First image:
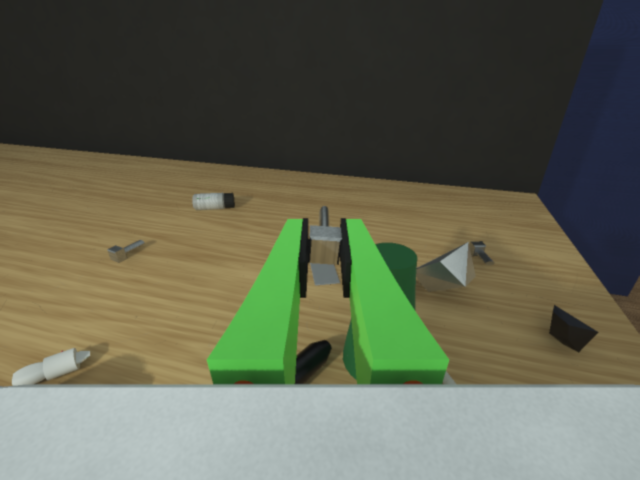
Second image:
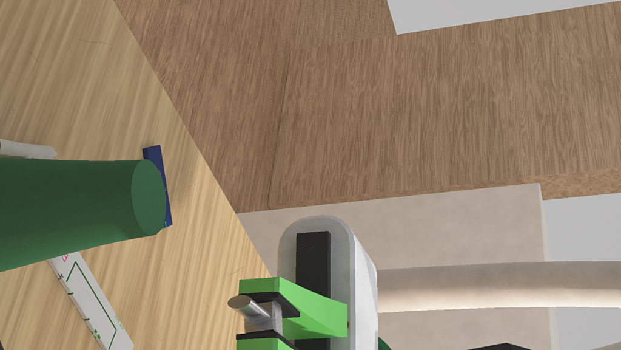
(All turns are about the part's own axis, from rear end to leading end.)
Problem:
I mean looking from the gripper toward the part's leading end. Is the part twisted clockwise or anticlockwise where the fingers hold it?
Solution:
Clockwise

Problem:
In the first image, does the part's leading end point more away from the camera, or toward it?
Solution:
Away

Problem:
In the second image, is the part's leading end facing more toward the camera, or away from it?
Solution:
Toward

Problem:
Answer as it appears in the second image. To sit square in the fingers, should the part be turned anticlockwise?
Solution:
No

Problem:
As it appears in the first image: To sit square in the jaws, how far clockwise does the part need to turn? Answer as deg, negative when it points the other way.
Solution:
-5
